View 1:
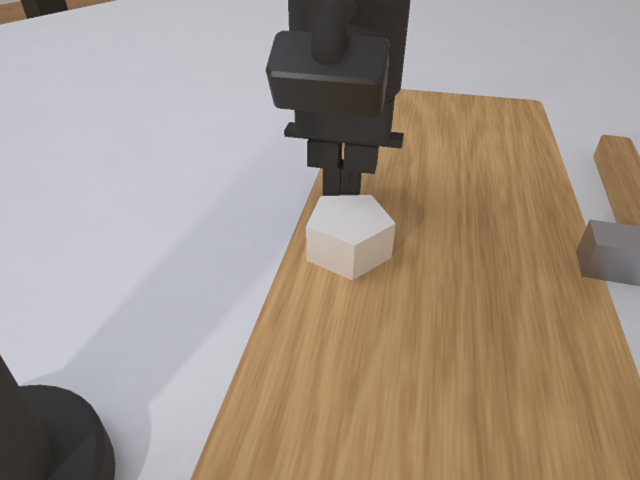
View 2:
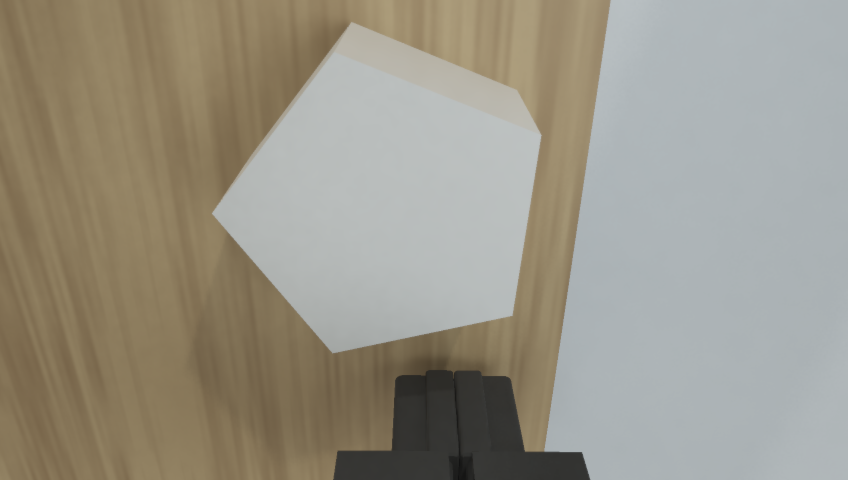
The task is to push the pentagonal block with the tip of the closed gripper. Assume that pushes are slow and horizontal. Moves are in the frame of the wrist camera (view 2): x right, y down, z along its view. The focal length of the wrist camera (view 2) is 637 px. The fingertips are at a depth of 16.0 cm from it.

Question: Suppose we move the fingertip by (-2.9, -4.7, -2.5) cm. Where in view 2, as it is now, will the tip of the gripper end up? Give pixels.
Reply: (322, 201)

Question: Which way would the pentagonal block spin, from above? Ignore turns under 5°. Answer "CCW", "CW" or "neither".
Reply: CW
